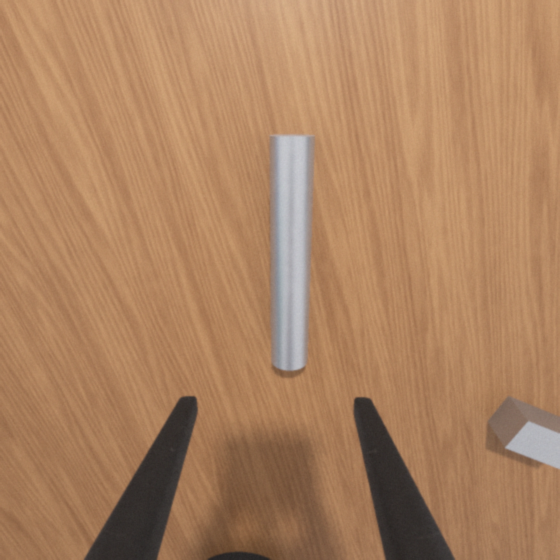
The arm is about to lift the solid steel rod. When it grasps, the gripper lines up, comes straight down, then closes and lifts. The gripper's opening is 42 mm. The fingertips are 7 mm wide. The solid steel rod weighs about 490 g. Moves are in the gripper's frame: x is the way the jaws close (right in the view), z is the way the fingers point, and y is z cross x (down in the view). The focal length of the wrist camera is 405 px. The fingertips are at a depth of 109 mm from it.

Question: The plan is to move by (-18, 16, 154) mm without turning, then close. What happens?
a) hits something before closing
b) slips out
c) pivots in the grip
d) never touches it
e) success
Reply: a
